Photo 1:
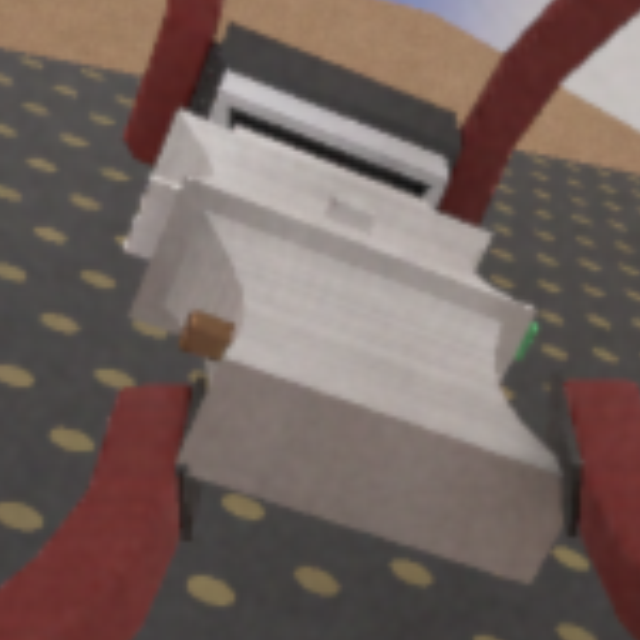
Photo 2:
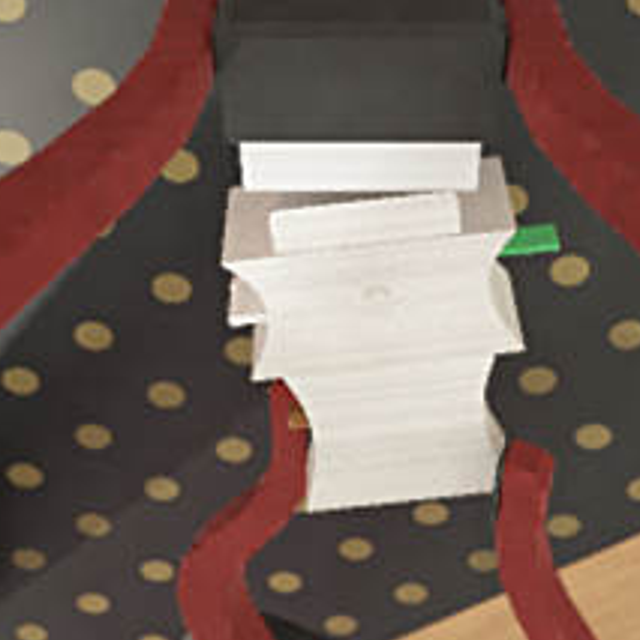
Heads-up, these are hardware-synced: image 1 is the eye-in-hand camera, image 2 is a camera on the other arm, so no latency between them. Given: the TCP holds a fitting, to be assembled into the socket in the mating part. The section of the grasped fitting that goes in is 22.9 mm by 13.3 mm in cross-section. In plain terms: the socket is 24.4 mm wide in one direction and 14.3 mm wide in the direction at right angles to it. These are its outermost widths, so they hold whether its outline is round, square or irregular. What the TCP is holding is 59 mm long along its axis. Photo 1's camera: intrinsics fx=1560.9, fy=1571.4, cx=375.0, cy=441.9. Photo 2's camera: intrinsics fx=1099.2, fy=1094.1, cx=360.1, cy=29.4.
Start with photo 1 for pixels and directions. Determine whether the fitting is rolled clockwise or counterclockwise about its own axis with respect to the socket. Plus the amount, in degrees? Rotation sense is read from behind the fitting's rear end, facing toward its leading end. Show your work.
Across its leading end, its midline runs from [217, 181] to [394, 249]
Matched to the socket, that would run from [216, 184] to [395, 245]
So it's rolled about 2° clockwise
Answer: Clockwise, 2°

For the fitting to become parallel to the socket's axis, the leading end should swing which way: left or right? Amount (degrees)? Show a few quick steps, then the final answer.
Leading end at [307, 215]
50 mm back along its center line: [368, 421]
If it were straight, that would be at [286, 429]
The difference has a component of 80.1 px right
At about 12.1 px/mm, that's 80.1 / 12.1 = 6.6 mm
Its rear end leans asin(6.6 / 50) = 8° that way, so its leading end points left
Answer: Right, 8°
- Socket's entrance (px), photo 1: [308, 203]
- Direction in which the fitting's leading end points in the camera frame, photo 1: [-0.14, -0.46, 0.87]
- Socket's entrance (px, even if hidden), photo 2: [360, 142]
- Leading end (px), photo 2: [360, 169]
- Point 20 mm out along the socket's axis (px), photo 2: [360, 256]
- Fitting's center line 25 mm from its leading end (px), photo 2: [382, 311]
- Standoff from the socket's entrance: 4.4 mm
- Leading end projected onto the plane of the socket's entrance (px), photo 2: [360, 142]
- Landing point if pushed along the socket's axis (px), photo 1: [308, 202]
